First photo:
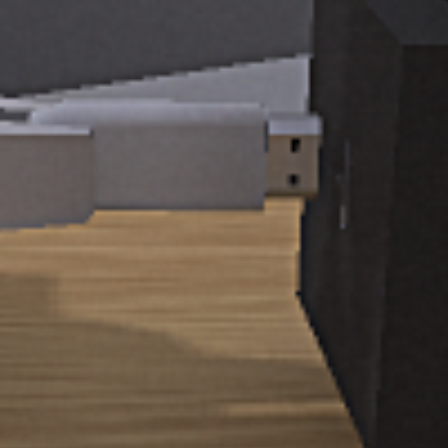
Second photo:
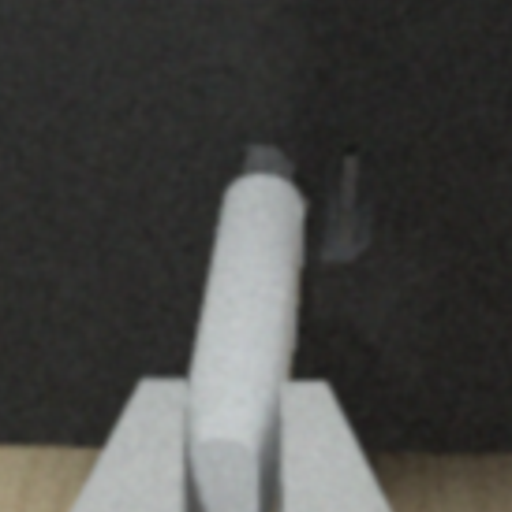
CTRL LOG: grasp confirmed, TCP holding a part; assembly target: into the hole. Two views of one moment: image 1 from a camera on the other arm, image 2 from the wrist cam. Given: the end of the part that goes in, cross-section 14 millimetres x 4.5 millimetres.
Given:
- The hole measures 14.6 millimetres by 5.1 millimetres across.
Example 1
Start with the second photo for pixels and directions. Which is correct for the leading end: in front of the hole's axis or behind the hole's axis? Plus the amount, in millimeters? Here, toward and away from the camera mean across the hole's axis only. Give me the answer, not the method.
3 mm in front
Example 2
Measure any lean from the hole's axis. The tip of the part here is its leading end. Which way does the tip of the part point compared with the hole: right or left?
Right
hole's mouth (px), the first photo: (346, 185)
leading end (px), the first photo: (319, 159)
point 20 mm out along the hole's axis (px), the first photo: (224, 185)
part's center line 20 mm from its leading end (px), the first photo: (198, 157)
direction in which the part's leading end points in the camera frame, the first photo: [0.99, 0.01, 0.10]
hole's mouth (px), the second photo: (348, 204)
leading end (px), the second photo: (270, 202)
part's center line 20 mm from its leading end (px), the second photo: (252, 312)
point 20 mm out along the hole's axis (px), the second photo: (356, 309)
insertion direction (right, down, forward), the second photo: [-0.02, -0.60, 0.80]
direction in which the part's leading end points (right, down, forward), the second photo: [0.08, -0.61, 0.79]
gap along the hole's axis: 3 mm
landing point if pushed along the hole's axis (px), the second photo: (269, 187)
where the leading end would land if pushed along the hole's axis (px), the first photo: (337, 159)
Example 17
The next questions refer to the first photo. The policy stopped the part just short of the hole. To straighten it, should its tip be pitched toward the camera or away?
Its tip should be pitched away from the camera.
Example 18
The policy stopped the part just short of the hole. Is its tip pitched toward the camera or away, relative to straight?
Its tip is pitched toward the camera.
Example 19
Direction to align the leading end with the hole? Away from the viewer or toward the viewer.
toward
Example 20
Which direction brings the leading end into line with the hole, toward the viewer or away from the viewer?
toward
